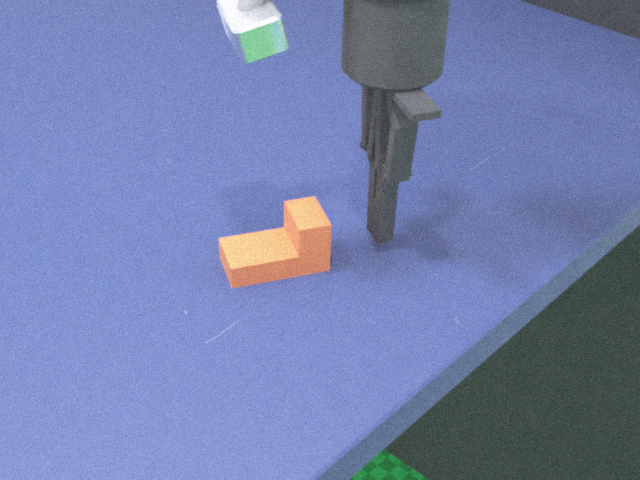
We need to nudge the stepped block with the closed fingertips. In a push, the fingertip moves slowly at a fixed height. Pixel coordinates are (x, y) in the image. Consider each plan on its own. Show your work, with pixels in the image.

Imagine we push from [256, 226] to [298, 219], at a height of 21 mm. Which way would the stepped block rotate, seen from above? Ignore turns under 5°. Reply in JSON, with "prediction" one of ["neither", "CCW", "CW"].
Center of mass: [284, 246]
Looking along the push, its line passes 19 mm left of the center of mass.
Pushing on the left turns it clockwise.
Answer: {"prediction": "CW"}

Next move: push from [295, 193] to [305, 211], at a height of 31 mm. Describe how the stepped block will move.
Center of mass: [284, 246]
Looking along the push, its line passes 20 mm left of the center of mass.
Pushing on the left turns it clockwise.
Answer: It slides, and turns clockwise by about 20° (seen from above).

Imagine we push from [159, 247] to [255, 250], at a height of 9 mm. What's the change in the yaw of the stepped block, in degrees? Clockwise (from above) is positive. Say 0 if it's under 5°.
Center of mass: [284, 246]
Looking along the push, its line passes 2 mm left of the center of mass.
That leaves almost no lever to turn it.
Answer: 0

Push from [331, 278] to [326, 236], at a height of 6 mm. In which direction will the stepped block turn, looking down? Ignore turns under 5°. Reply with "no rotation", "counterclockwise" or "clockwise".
Center of mass: [284, 246]
Looking along the push, its line passes 32 mm right of the center of mass.
Pushing on the right turns it counterclockwise.
Answer: counterclockwise

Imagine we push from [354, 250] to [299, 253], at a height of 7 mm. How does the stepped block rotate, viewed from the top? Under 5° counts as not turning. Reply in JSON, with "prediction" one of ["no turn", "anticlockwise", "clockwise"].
Center of mass: [284, 246]
The line of the push goes through the center of mass.
That leaves almost no lever to turn it.
Answer: {"prediction": "no turn"}
